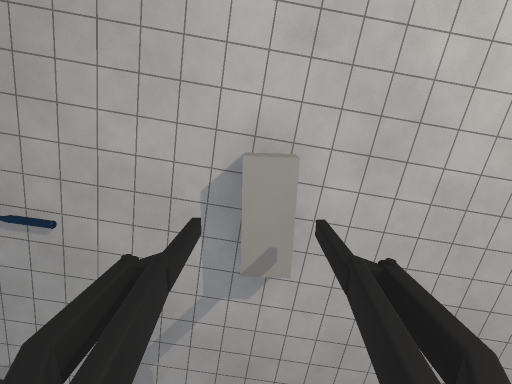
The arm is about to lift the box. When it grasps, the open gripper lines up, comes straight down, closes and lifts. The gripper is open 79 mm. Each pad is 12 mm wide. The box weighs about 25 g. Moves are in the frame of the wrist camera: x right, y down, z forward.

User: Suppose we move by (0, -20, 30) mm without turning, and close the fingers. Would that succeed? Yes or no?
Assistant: Yes

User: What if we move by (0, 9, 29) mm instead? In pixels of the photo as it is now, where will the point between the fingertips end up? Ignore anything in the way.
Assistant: (257, 233)

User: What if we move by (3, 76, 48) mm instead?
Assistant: (261, 304)

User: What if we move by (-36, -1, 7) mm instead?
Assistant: (208, 224)

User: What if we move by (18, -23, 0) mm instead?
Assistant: (284, 193)
